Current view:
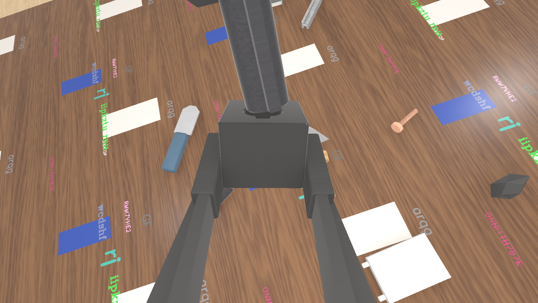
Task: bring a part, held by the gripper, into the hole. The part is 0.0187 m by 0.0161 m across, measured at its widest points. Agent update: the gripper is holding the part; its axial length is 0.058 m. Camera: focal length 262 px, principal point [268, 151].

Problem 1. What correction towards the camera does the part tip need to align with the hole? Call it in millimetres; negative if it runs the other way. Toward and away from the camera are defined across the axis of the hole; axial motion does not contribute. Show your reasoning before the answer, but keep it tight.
Tip at [267, 105], hole at [262, 110]
Gap along the axis ≈ 9.4 mm
Pushed straight in, it lands at [267, 129]
Its miss has a component of 18.7 px towards the camera
Scale that way ≈ 0.73 px/mm
Offset = 18.7 / 0.73 = 25.6 mm
So: -25.6

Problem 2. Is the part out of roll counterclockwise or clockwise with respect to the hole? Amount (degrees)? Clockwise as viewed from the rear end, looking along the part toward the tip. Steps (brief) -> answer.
Across its tip, its midline runs from [249, 111] to [286, 100]
Matched to the hole, that would run from [248, 109] to [287, 101]
So it's rolled about 14° counterclockwise
So: Counterclockwise, 14°

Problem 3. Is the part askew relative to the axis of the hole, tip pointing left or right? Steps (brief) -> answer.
Tip at [267, 105]
30 mm back along its center line: [248, 16]
If it were straight, that would be at [269, 14]
The difference has a component of 20.9 px left
At about 3.11 px/mm, that's 20.9 / 3.11 = 6.7 mm
Its rear end leans asin(6.7 / 30) = 13° that way, so its tip points right
So: Right

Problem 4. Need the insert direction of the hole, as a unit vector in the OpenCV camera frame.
[-0.02, 0.91, 0.42]

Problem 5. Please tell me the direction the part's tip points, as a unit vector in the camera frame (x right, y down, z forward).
[0.21, 0.88, 0.42]

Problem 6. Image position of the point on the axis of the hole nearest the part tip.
[263, 90]

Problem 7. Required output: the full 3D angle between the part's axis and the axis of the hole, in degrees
13°
